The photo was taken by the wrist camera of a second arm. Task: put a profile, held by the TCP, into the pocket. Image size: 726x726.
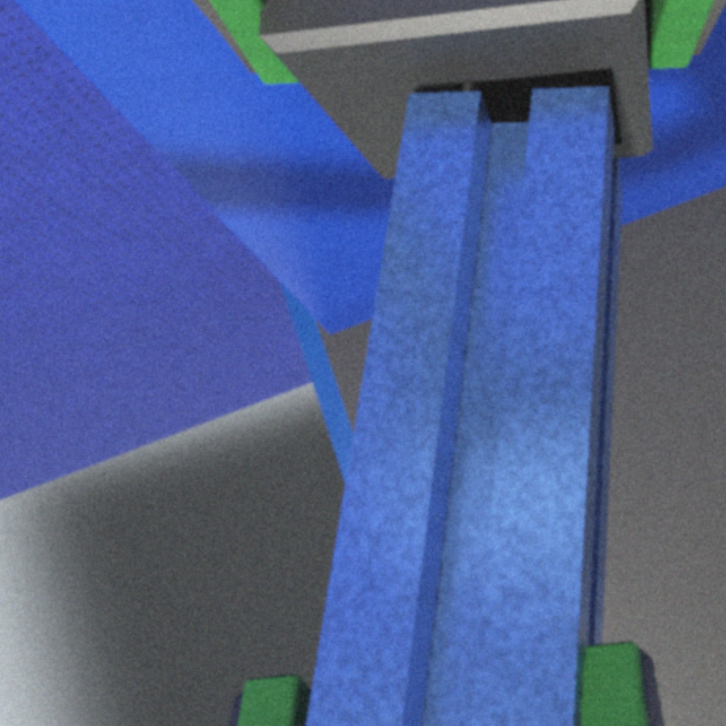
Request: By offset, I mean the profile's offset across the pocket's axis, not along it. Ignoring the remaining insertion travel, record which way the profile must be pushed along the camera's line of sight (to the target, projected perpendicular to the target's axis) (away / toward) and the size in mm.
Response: Away, 6 mm

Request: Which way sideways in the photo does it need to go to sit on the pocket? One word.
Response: right

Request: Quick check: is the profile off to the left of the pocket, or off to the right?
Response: It's off to the left.

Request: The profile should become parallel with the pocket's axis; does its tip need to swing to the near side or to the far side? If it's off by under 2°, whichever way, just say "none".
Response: near side

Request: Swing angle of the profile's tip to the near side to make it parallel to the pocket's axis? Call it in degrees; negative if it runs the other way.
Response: 10.5

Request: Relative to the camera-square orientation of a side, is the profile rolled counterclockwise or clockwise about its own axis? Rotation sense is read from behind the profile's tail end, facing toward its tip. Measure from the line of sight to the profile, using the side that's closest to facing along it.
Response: counterclockwise

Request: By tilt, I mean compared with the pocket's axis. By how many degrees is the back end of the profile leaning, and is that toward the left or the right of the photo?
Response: 6.4°, toward the left.

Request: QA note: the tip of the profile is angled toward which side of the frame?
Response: Right
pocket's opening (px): [525, 118]
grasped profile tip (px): [522, 145]
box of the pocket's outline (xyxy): [413, 67, 622, 159]
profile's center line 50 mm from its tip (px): [492, 449]
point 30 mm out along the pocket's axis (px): [531, 291]
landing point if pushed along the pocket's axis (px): [521, 104]
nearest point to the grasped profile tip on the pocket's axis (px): [527, 158]
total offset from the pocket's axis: 6 mm
